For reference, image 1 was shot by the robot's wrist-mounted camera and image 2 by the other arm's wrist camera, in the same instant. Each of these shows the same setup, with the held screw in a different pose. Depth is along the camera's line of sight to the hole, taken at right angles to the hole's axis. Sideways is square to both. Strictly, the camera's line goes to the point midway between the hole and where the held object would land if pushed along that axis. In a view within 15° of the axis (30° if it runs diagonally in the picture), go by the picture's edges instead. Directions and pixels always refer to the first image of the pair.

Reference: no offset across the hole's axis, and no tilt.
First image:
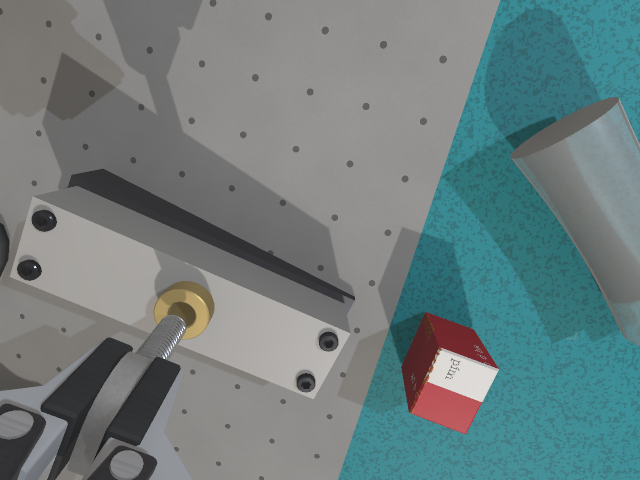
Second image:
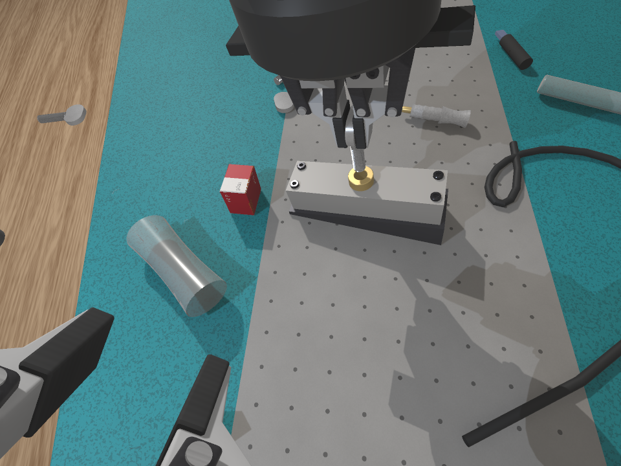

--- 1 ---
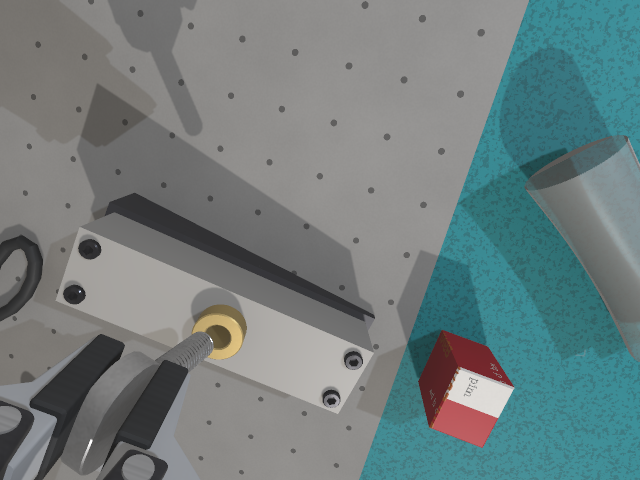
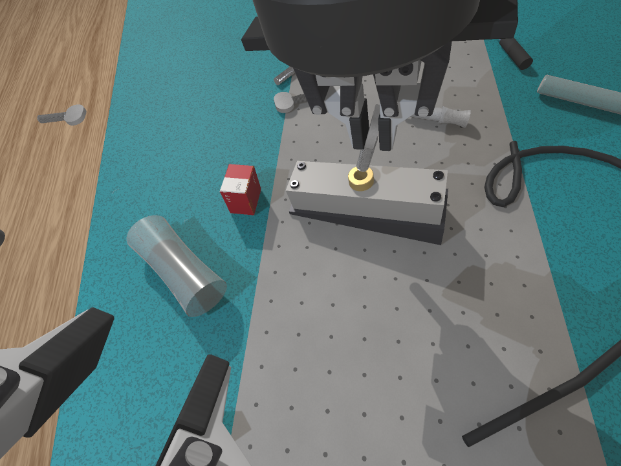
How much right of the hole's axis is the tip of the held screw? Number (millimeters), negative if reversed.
-3.4

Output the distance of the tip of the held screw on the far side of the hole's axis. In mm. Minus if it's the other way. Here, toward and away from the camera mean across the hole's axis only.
-4.7

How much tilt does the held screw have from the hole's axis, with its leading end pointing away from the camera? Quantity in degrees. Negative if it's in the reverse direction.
2
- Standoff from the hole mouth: 13.3 mm

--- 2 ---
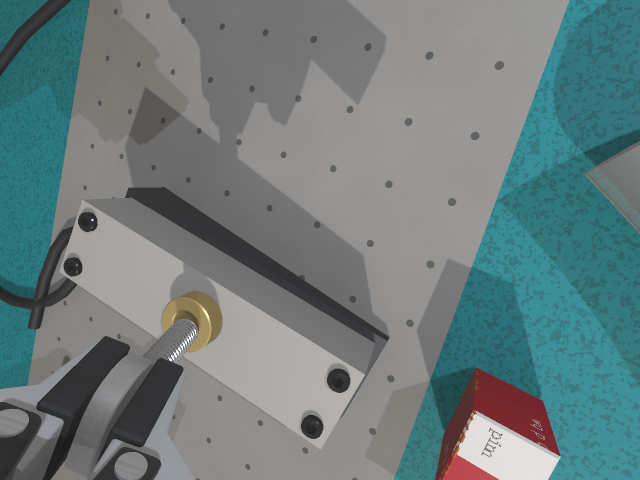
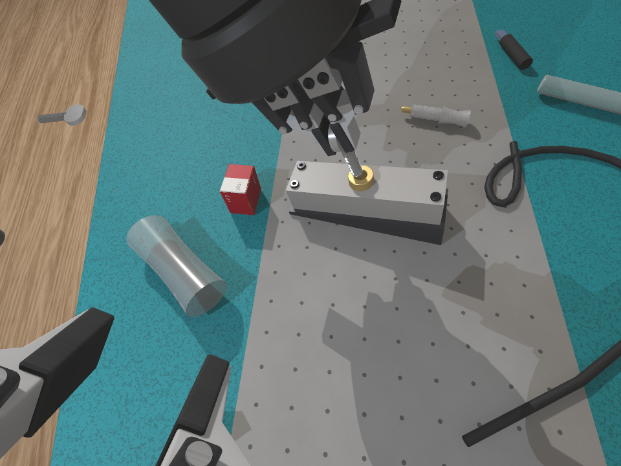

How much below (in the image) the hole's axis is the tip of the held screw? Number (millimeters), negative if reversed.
1.4

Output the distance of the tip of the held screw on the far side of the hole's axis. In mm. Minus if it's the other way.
-1.2

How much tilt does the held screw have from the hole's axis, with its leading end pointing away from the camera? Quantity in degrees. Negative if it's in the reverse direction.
6
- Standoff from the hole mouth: 2.4 mm
